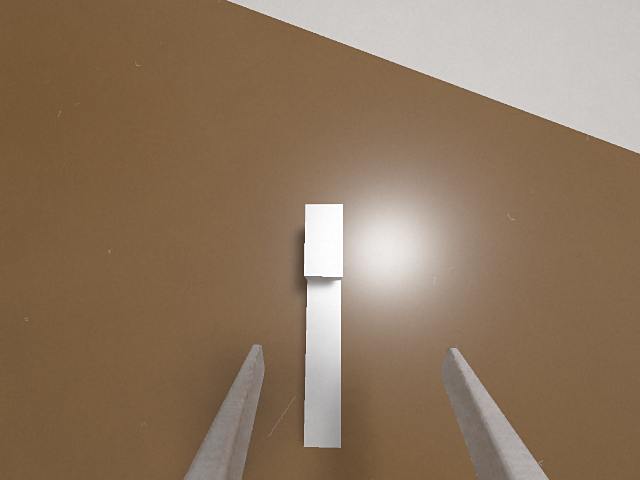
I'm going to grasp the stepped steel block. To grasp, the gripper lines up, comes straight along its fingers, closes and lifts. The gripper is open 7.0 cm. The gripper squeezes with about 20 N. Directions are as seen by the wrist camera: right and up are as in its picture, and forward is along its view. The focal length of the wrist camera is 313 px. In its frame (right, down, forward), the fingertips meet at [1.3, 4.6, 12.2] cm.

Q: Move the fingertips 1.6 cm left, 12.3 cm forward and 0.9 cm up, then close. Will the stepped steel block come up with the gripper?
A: Yes.

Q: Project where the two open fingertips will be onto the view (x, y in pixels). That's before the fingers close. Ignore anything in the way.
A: [270, 286] and [360, 287]
